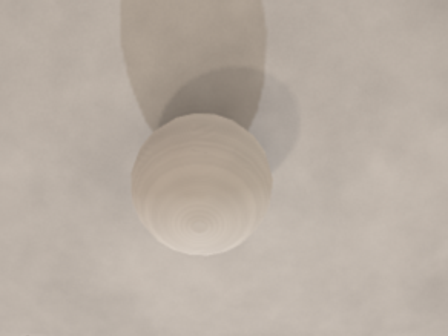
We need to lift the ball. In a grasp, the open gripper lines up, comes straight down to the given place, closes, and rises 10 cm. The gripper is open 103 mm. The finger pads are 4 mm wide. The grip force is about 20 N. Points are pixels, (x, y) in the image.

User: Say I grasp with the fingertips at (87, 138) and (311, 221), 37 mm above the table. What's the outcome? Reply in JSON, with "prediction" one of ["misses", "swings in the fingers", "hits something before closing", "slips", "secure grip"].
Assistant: {"prediction": "secure grip"}
